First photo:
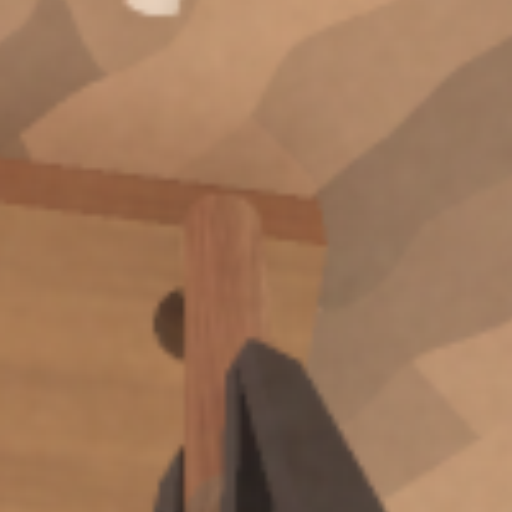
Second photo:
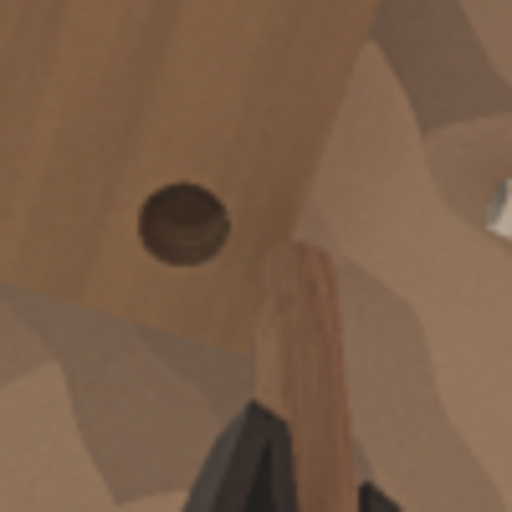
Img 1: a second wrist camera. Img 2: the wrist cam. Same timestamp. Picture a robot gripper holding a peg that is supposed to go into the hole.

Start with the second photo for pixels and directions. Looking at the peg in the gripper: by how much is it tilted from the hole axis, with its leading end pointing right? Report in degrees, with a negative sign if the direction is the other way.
0

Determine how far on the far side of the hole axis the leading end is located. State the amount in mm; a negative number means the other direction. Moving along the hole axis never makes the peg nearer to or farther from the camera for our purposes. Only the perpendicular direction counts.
4.1

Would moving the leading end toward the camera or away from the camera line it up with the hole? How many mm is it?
4.1 mm toward

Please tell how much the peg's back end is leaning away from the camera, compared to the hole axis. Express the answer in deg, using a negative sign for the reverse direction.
0

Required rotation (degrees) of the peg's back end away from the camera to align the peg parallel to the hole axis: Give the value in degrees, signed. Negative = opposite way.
0

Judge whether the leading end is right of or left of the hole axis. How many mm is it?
10.5 mm right

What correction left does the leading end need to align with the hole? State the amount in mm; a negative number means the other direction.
10.5
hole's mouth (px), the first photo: (197, 324)
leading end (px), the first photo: (222, 229)
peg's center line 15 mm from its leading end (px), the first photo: (226, 306)
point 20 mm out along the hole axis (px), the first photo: (200, 437)
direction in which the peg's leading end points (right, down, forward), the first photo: [0.06, -0.28, 0.96]
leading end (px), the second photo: (296, 277)
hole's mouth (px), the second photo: (183, 225)
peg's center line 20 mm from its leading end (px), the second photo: (301, 385)
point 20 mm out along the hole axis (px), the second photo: (175, 325)
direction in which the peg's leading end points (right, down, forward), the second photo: [0.06, -0.28, 0.96]
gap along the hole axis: 2.1 mm
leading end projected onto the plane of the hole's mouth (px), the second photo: (295, 267)
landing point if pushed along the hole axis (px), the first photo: (221, 219)
